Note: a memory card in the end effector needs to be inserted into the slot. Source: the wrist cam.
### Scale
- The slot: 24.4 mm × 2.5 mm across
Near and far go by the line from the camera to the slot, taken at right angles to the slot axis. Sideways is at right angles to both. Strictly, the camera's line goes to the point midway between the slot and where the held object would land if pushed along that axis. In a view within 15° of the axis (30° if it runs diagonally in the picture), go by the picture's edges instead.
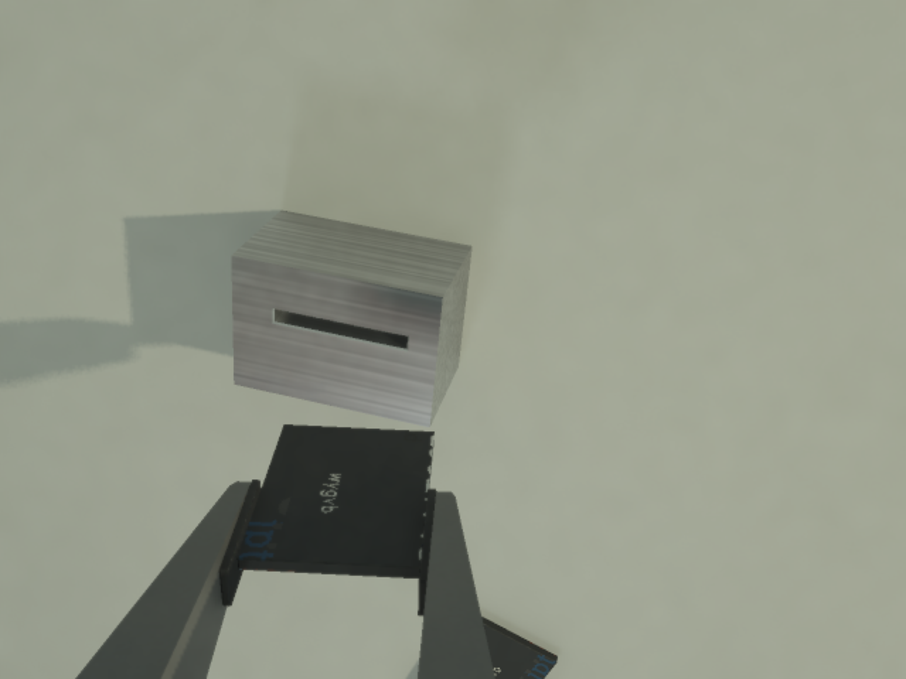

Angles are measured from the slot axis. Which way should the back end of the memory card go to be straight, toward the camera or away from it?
Away from the camera, by 6°.
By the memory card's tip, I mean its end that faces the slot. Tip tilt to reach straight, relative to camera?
6° toward the camera.
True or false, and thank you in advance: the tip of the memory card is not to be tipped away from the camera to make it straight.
True
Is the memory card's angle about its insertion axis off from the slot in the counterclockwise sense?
Yes.
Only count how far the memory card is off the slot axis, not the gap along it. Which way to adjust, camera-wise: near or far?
Near.
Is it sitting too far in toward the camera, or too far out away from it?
Too far out away from it
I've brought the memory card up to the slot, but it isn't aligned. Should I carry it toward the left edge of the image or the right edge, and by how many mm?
The left edge, 12.1 mm
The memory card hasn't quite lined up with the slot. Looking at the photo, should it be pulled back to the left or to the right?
It should be pulled back to the left.
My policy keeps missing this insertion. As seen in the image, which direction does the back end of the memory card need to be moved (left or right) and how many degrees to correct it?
Left, 10 degrees
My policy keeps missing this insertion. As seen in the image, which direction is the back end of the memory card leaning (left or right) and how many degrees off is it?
Right, 10 degrees
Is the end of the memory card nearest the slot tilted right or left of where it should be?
left
